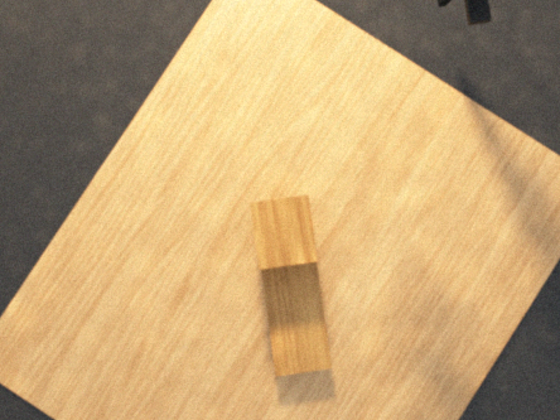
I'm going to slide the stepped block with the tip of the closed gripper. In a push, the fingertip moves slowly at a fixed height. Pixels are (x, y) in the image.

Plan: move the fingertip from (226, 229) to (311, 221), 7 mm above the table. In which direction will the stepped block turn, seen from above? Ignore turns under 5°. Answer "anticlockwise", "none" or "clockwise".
clockwise

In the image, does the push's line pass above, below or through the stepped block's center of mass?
Above it

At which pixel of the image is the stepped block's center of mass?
(288, 264)

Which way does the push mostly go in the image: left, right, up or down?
right
